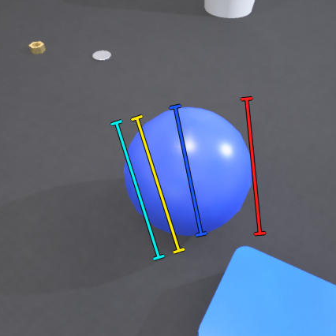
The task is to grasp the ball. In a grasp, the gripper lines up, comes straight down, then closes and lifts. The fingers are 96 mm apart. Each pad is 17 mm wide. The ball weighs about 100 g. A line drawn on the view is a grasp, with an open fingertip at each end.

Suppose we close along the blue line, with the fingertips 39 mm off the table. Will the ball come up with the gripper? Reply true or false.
true
